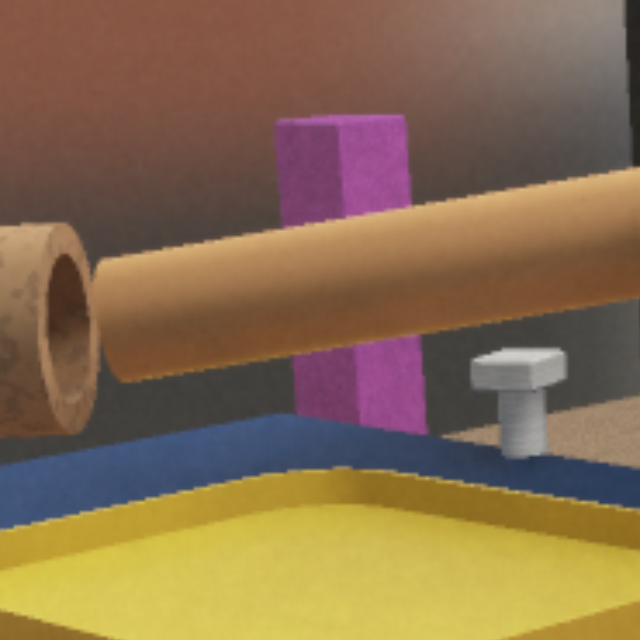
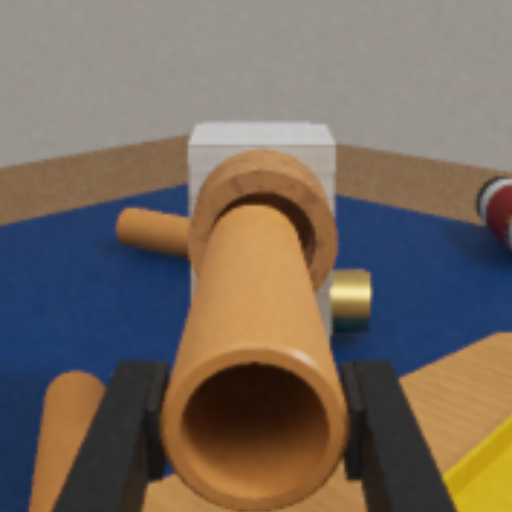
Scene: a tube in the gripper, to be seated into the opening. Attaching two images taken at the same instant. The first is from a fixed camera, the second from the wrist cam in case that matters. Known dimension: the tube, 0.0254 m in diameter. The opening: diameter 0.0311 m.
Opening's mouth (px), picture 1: (69, 328)
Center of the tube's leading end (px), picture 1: (114, 321)
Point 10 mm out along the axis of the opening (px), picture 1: (115, 326)
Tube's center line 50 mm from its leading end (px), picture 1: (349, 281)
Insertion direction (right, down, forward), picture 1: [-0.99, 0.04, 0.13]
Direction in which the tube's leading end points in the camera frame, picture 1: [-0.98, 0.15, 0.16]
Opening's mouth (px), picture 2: (262, 243)
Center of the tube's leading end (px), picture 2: (253, 250)
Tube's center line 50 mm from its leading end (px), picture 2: (254, 293)
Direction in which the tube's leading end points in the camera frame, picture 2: [0.00, -0.11, 0.99]
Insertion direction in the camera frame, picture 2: [0.00, -0.23, 0.97]
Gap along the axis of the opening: 10.5 mm
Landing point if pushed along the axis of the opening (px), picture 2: (253, 239)
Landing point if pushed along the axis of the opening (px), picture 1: (64, 323)
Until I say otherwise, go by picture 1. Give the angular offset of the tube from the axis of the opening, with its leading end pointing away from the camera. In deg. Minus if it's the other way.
1
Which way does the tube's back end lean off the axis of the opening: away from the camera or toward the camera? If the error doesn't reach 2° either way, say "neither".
neither
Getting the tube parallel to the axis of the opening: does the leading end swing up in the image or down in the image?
Up
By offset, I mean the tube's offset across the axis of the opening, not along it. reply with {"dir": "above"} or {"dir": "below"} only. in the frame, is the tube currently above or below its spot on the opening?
{"dir": "above"}
